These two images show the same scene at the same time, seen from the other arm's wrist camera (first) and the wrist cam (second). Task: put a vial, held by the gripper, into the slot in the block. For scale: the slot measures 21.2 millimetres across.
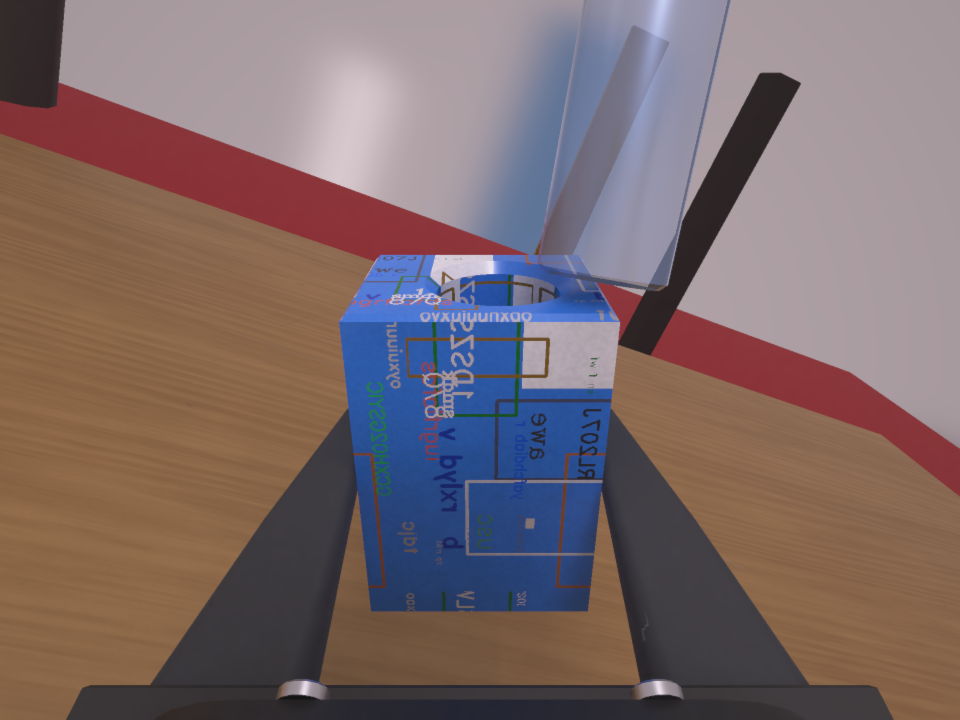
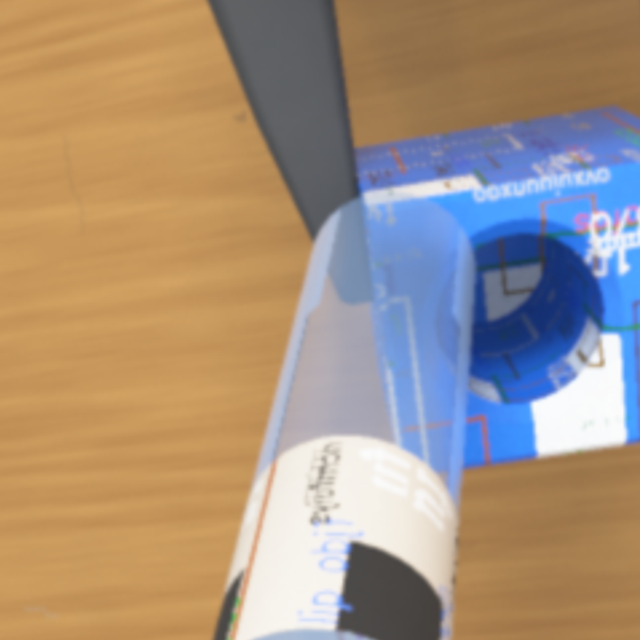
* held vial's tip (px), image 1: [599, 280]
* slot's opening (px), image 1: [498, 280]
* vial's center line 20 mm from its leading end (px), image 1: [626, 144]
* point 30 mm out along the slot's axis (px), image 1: [501, 86]
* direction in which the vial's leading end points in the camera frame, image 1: [-0.16, 0.97, 0.20]
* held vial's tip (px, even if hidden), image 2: [392, 268]
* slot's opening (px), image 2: [522, 324]
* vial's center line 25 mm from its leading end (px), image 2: [376, 368]
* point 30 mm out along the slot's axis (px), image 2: [559, 385]
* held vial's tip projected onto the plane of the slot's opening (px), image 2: [391, 263]
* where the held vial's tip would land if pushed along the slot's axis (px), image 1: [597, 299]
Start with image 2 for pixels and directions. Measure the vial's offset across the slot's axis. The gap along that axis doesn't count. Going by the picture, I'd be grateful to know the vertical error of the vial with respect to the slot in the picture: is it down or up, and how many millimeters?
Up, 7 mm
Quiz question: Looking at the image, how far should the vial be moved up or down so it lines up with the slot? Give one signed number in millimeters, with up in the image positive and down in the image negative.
-7 mm
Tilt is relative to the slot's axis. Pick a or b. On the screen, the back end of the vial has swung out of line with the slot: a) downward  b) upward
a
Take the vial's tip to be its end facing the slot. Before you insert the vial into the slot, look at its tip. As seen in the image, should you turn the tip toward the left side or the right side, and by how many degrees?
The left side, 7 degrees
